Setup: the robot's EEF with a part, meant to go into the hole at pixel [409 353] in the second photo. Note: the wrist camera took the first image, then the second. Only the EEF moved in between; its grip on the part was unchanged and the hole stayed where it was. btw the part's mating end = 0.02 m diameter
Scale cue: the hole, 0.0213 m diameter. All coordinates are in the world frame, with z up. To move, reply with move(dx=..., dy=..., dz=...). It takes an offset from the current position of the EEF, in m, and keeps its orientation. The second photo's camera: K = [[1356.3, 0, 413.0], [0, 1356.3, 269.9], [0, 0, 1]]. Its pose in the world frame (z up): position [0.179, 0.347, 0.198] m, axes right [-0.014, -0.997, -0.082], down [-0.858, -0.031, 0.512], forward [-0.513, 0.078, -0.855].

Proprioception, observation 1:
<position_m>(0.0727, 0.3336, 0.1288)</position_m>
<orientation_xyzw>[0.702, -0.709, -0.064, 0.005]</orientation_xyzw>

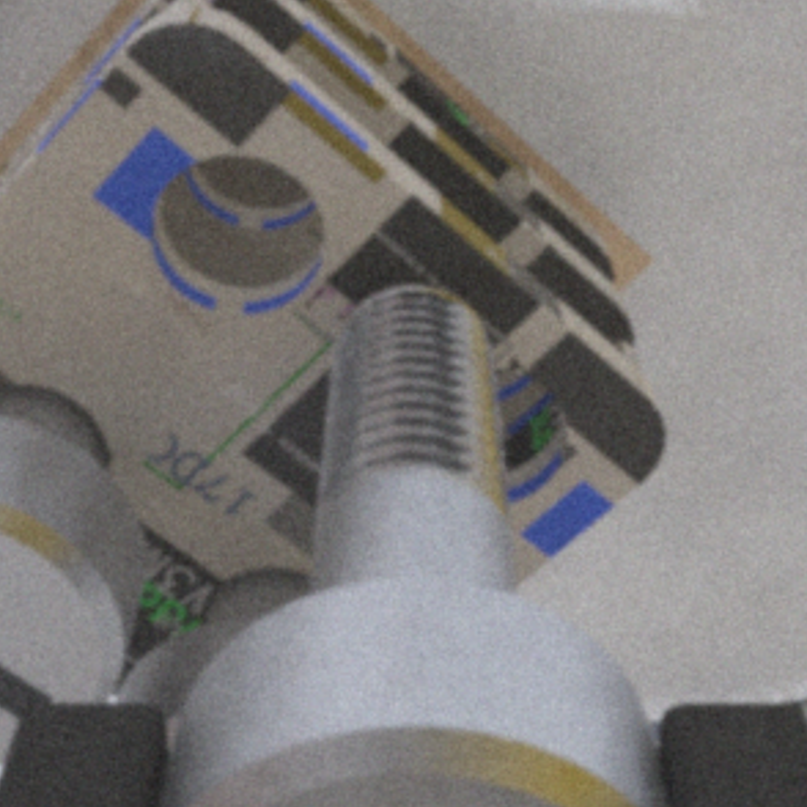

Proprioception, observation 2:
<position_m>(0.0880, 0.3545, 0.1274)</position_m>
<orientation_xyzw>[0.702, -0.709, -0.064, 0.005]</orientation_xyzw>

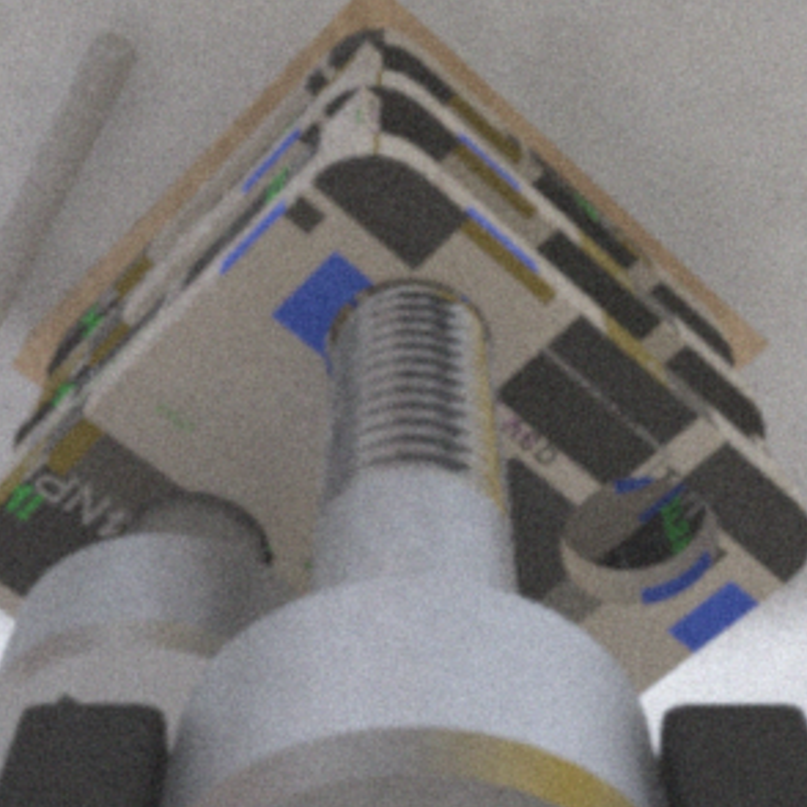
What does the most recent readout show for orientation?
[0.702, -0.709, -0.064, 0.005]
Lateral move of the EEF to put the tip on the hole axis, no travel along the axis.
move(dx=-0.0003, dy=0.0005, dz=0.0001)
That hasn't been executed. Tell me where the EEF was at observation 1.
(0.0727, 0.3336, 0.1288)
